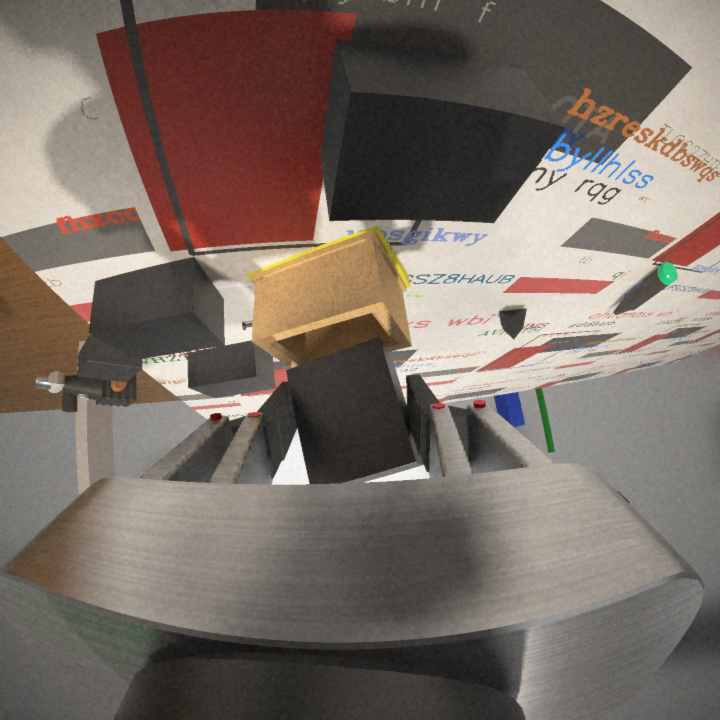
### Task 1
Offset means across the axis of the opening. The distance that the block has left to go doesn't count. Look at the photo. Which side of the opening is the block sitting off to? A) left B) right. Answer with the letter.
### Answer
B
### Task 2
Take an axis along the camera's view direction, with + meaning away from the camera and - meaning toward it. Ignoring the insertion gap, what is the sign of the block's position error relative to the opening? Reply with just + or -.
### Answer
+
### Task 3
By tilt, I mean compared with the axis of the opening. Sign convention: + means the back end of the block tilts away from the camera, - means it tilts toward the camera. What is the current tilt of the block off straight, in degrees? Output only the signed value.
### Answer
+2
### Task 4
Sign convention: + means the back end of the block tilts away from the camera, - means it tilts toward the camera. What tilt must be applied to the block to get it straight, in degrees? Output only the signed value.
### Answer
-2
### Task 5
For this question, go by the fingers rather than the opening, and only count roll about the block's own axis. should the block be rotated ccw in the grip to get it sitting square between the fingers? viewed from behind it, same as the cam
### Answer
no
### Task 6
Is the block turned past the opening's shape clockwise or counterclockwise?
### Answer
clockwise
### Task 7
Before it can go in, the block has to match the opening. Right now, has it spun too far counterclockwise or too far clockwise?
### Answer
clockwise
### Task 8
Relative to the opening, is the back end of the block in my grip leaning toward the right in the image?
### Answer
Yes
